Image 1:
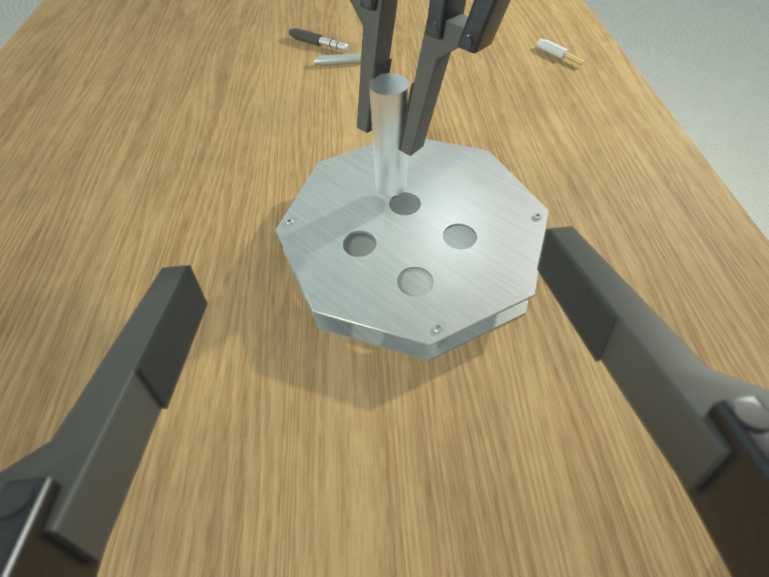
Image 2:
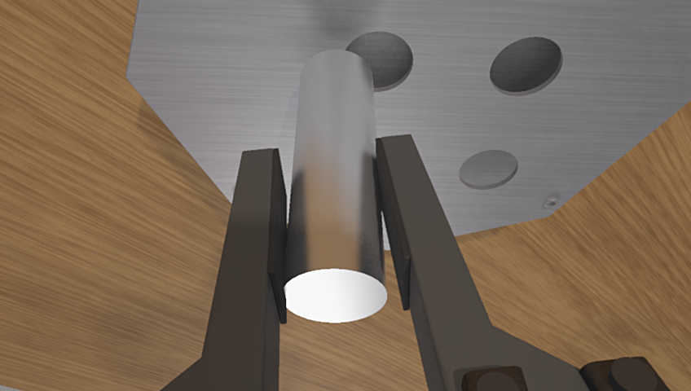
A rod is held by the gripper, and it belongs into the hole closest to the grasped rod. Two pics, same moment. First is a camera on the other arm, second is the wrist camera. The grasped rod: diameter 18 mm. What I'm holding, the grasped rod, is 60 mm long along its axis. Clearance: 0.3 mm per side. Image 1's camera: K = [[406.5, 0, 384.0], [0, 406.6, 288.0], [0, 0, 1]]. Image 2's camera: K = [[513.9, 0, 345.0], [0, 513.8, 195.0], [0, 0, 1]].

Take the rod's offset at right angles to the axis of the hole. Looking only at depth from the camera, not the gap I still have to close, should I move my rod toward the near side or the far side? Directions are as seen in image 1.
Toward the near side.
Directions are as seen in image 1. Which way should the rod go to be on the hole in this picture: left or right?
right
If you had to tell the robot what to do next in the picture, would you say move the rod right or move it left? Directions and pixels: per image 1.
I'd say move it right.
